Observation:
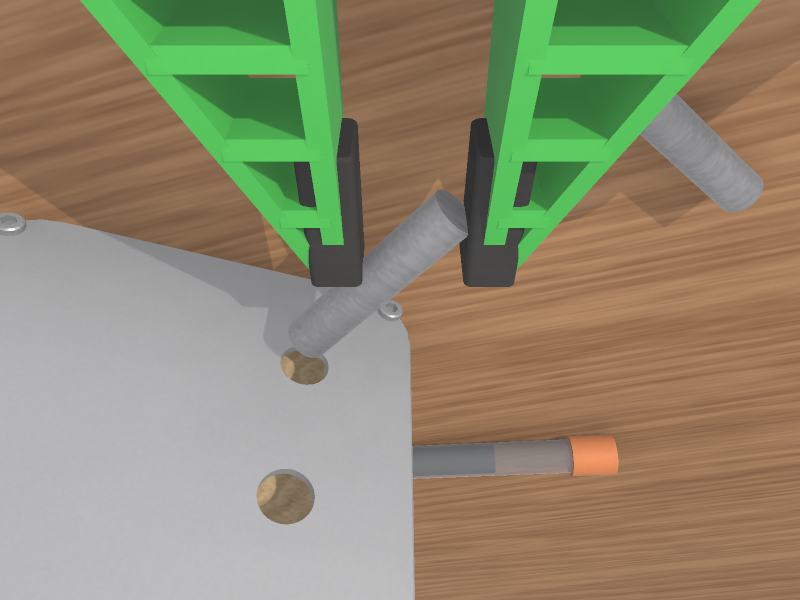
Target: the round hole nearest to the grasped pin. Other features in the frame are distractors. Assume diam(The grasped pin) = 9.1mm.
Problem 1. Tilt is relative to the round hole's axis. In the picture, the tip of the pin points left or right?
left
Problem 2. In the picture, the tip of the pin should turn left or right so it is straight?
right
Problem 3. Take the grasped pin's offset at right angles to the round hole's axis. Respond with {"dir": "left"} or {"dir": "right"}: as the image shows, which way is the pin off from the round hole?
{"dir": "left"}
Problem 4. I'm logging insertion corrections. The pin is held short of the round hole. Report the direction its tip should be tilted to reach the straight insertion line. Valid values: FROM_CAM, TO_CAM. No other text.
FROM_CAM
